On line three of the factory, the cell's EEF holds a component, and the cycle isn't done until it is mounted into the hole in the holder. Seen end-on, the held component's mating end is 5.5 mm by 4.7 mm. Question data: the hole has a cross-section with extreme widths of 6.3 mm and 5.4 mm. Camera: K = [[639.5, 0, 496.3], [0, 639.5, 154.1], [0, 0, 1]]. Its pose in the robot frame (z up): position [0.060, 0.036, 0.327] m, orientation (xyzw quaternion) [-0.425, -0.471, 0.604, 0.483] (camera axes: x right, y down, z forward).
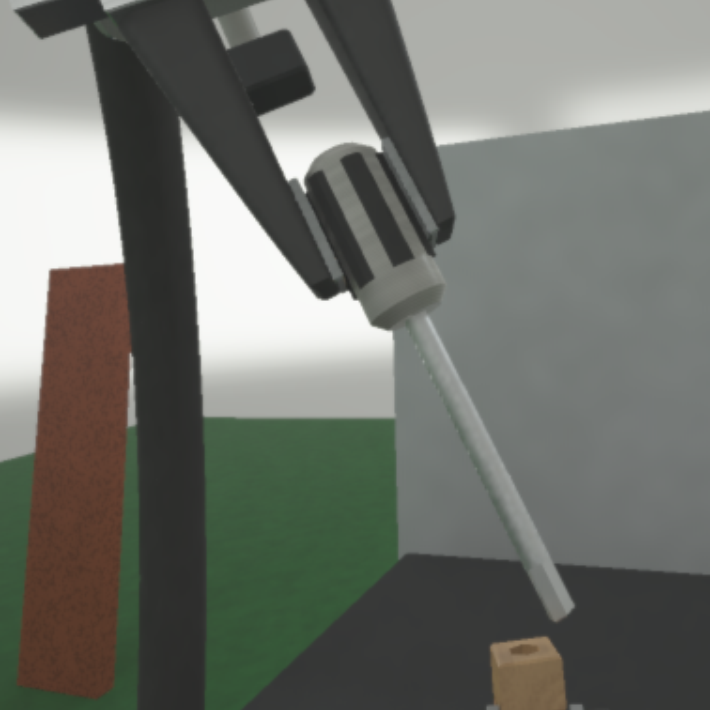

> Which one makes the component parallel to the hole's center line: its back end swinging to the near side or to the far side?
Far side

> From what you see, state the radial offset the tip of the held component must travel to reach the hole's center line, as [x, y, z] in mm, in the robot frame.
[3.3, -7.5, 0.2]

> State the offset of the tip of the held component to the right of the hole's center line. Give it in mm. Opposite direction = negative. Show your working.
Tip at [563, 614], hole at [524, 649]
Gap along the axis ≈ 4.4 mm
Pushed straight in, it lands at [565, 642]
Its miss has a component of 41.9 px right
Scale that way ≈ 5.32 px/mm
Offset = 41.9 / 5.32 = 7.9 mm
Answer: 7.9

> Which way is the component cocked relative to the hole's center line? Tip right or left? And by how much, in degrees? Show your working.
Tip at [563, 614]
50 mm back along its center line: [443, 373]
If it were straight, that would be at [537, 344]
The difference has a component of 94.9 px left
At about 4.57 px/mm, that's 94.9 / 4.57 = 20.8 mm
Its back end leans asin(20.8 / 50) = 25° that way, so its tip points right
Answer: Right, 25°

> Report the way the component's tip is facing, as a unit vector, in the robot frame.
[0.05, 0.45, -0.89]

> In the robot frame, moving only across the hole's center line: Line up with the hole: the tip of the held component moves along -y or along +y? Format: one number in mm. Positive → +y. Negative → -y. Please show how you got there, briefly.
Move right ≈ -7.9 mm, along [-0.15, 0.99, 0.02]
Move to the far side ≈ -2.3 mm, along [-0.97, -0.14, -0.19]
y: -7.9 × 0.99 + -2.3 × -0.14 = -7.5 mm
Answer: -7.5

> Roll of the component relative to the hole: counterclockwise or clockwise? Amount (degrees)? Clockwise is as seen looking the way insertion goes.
Unclear from this view: somewhere between 4° clockwise and 27° counterclockwise. I'd look again from closer, or from another side.

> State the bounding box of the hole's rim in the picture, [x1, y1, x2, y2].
[509, 644, 540, 655]

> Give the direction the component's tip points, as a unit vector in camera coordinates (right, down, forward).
[0.49, 0.82, -0.30]

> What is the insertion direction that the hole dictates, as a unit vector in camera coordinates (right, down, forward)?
[0.08, 0.92, -0.38]

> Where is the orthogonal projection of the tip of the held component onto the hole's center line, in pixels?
[522, 621]

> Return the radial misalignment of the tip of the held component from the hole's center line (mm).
8.2 mm
